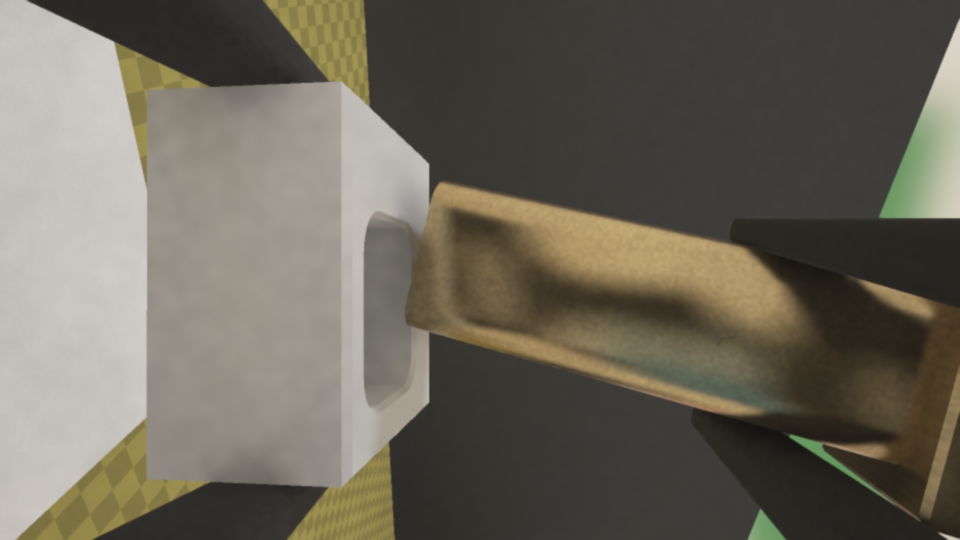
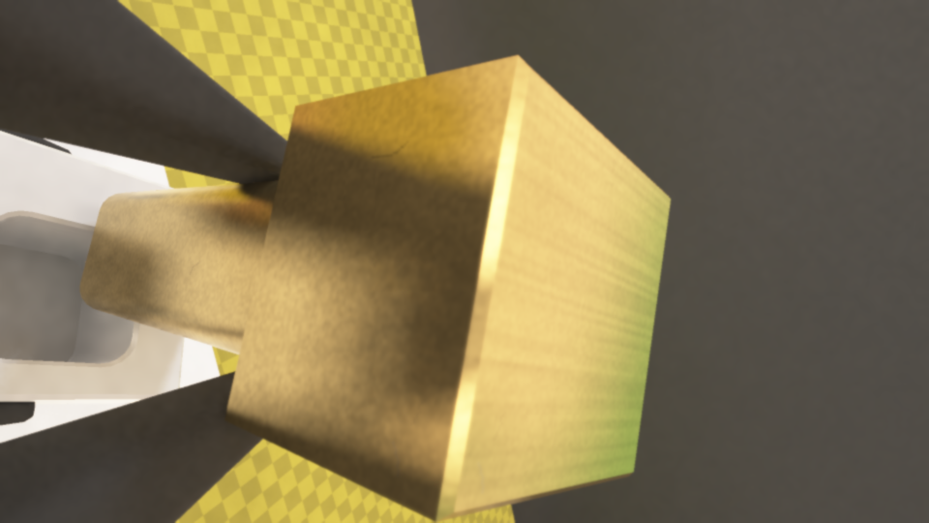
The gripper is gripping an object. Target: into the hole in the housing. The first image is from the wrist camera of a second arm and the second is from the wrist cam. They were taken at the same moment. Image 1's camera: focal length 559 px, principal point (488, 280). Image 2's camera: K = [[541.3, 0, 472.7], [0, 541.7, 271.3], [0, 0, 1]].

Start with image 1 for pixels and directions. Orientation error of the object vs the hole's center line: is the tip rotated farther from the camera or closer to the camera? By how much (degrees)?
7 degrees farther

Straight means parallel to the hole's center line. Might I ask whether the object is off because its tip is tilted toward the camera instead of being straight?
No
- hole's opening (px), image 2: (67, 291)
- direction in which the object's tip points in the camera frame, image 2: [-0.78, -0.06, 0.63]
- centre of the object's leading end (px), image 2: (155, 259)

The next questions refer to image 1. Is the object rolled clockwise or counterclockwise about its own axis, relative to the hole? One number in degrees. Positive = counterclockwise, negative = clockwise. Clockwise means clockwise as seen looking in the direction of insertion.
-1
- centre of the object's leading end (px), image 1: (442, 257)

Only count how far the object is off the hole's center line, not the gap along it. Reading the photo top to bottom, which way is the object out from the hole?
Toward the top

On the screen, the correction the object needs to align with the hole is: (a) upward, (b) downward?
(b) downward
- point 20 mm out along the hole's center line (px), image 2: (111, 279)
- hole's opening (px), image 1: (394, 309)

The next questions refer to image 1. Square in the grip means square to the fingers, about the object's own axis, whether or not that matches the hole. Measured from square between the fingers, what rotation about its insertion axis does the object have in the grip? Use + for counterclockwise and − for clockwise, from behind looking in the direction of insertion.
-13°
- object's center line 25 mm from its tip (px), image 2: (198, 264)
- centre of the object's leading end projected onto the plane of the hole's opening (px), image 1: (415, 257)
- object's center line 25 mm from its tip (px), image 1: (552, 284)
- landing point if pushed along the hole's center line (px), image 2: (143, 263)

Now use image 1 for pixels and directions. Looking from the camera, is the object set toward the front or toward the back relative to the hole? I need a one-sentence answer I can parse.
It is set toward the back.
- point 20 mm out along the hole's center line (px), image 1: (498, 310)
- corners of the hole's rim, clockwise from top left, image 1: (365, 211), (415, 230), (415, 380), (365, 417)
